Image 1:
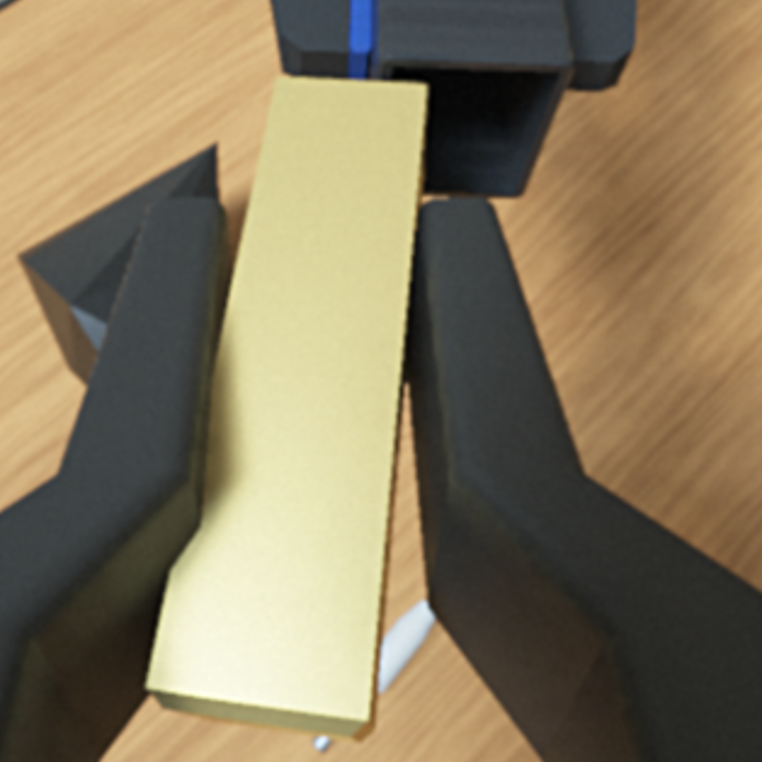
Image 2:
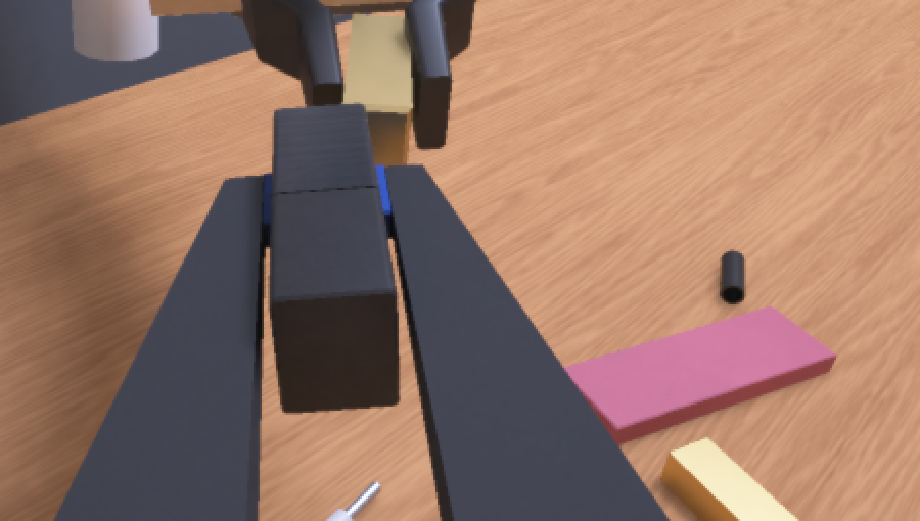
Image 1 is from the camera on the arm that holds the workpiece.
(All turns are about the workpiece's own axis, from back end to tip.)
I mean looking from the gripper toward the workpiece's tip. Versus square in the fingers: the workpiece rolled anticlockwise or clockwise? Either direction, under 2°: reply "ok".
anticlockwise
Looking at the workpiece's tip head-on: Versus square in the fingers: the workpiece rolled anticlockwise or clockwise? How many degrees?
4.3° clockwise
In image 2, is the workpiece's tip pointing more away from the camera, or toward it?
toward
